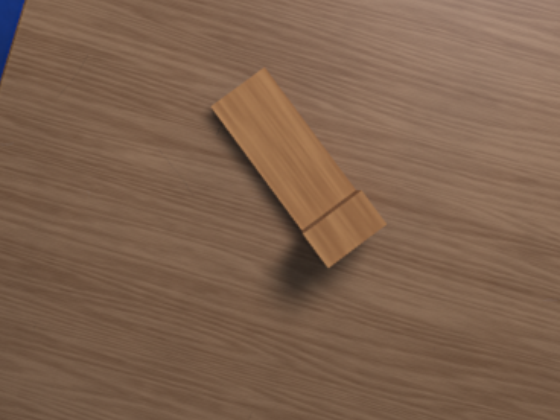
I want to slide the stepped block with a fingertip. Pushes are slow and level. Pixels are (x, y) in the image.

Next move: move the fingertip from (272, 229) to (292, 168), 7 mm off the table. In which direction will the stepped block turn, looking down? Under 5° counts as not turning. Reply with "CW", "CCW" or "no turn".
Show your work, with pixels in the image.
In the image, it goes mostly up.
The center of mass is at (314, 190).
The push's line passes left of the center of mass.
Pushing up, left of the center of mass, turns it clockwise.
Answer: CW
